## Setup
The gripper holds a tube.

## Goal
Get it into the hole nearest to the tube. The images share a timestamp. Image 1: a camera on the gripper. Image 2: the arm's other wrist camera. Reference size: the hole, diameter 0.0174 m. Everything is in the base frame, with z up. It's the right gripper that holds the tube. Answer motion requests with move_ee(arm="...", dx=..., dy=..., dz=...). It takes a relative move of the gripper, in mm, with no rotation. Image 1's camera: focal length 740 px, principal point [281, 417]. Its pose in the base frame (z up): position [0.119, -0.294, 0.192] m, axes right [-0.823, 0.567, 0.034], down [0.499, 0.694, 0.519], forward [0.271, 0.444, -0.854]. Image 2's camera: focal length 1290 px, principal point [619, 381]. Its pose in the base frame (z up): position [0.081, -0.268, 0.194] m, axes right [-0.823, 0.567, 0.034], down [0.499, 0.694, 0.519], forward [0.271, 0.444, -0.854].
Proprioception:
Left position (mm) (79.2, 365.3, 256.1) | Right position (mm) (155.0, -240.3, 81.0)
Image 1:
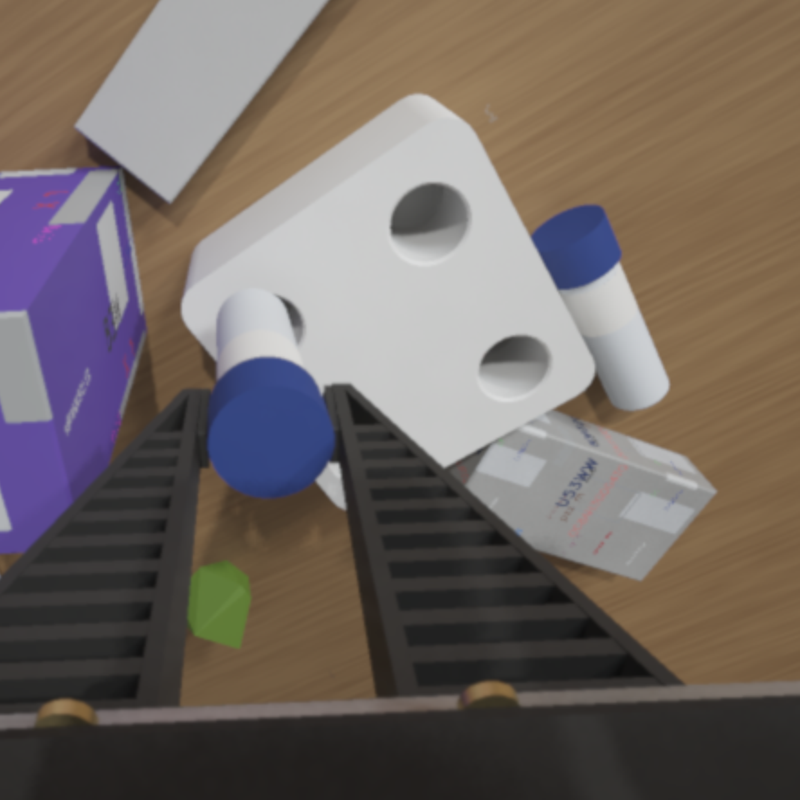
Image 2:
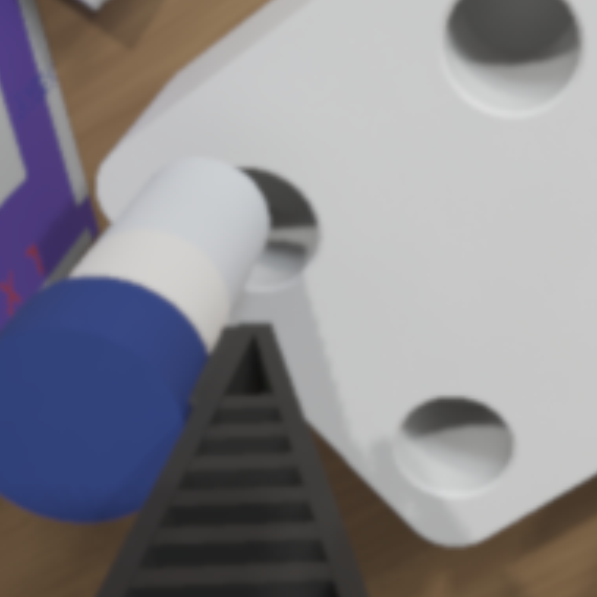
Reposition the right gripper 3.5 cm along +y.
move_ee(arm="right", dx=0.0, dy=35.0, dz=0.0)
